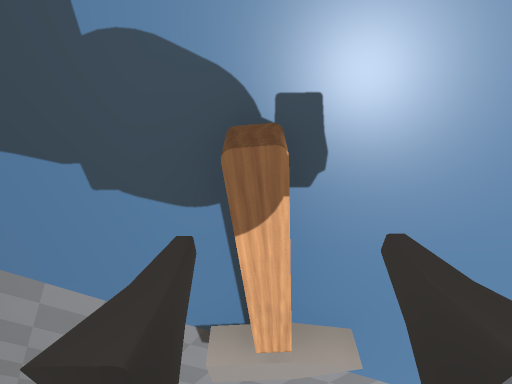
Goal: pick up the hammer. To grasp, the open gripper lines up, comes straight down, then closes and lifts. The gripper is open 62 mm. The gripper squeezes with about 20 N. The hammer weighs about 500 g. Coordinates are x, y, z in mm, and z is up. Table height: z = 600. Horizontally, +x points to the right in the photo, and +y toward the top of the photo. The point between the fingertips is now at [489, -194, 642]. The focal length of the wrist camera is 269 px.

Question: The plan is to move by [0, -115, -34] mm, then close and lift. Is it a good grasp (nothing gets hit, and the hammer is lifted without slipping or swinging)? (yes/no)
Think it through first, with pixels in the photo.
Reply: Open fingertips: [226, 324] and [317, 323]
Their height above the table: 8 mm
Way in: clear.
The fingers overlap it by 12 mm from their tips.
Width at the pads: 24 mm
Once gripped, the pads press on it head-on.
Weight: about 500 g
Center of mass: [269, 345], 20 mm horizontally from the middle of where it's gripped
The pads can hold that.
Answer: yes
